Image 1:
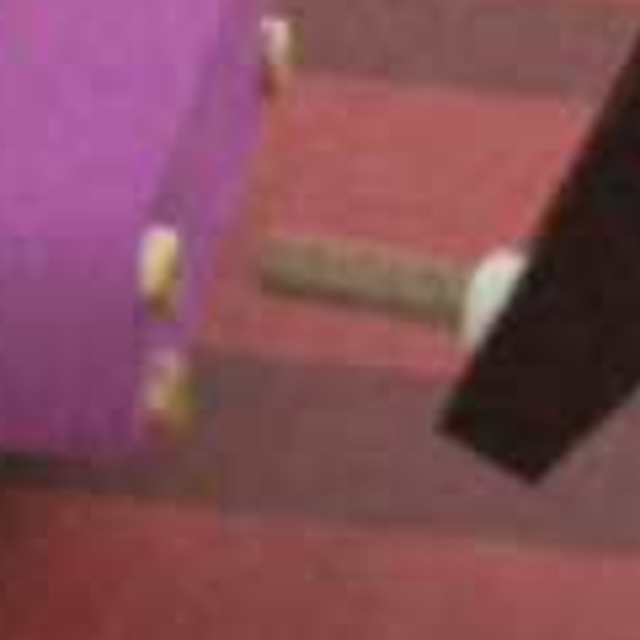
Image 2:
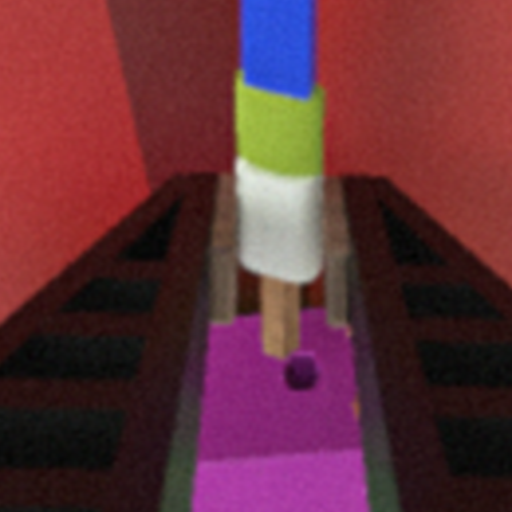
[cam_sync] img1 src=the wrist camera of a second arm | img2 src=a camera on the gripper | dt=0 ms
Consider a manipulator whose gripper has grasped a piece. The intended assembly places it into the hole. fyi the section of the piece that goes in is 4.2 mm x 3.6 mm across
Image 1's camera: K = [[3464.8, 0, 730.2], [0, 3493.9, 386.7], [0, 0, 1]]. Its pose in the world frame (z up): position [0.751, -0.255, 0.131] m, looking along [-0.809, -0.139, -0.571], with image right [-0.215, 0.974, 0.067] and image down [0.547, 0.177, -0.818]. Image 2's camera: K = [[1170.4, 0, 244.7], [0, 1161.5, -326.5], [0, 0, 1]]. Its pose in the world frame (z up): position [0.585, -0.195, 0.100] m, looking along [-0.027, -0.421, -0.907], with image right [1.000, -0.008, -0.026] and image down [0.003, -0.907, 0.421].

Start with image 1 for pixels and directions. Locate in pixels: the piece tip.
x=267, y=261
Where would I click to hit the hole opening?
x=176, y=270
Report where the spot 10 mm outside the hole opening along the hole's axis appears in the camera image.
x=345, y=284
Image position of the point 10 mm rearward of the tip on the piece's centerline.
x=429, y=291
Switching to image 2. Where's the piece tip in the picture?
x=279, y=342
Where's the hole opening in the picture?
x=302, y=371
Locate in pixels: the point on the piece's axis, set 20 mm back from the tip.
x=279, y=207
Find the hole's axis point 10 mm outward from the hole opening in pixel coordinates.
x=287, y=309
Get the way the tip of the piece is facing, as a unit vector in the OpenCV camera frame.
[0.01, 0.91, 0.42]
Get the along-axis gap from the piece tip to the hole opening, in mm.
5.1
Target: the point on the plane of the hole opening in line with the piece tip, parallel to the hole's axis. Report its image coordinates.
x=287, y=373
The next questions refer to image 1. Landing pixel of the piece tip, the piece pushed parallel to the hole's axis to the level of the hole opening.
x=181, y=254
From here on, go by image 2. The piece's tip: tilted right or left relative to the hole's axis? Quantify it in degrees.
9° left
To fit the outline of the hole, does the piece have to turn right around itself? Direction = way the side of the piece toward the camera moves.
Yes
